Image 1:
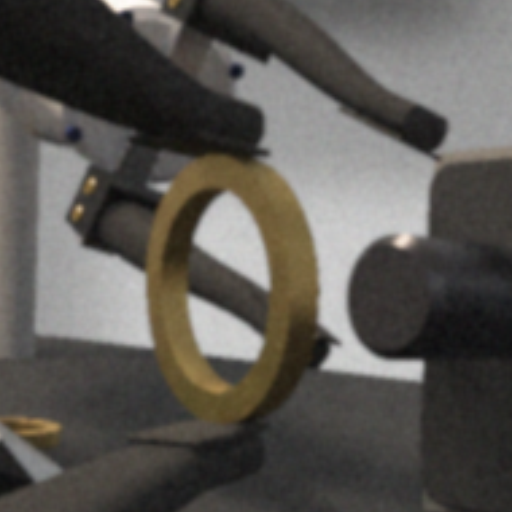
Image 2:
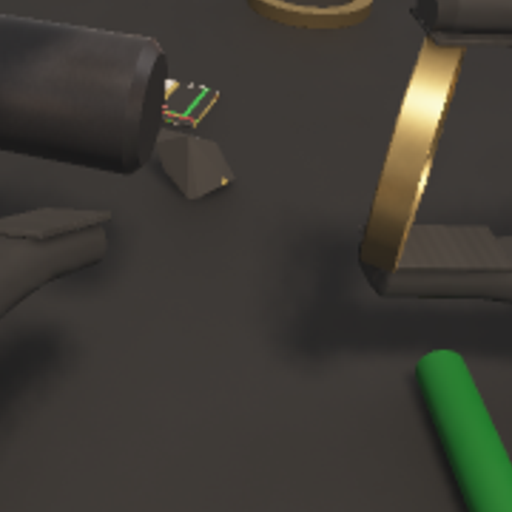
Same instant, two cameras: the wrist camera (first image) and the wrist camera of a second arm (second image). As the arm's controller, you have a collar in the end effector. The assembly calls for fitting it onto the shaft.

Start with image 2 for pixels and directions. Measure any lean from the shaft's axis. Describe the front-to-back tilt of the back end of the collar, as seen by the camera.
Leaning toward the camera
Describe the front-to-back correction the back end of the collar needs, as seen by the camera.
Leaning away from the camera
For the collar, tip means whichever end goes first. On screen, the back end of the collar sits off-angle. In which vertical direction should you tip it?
Up
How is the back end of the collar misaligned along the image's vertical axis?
Tilted down
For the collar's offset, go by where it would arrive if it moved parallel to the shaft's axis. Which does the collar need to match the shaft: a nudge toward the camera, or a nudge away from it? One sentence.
It needs a nudge toward the camera.
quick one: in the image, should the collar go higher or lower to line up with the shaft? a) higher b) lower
b
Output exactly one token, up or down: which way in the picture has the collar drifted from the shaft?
up
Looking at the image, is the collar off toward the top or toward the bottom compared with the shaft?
It's off toward the top of the image.
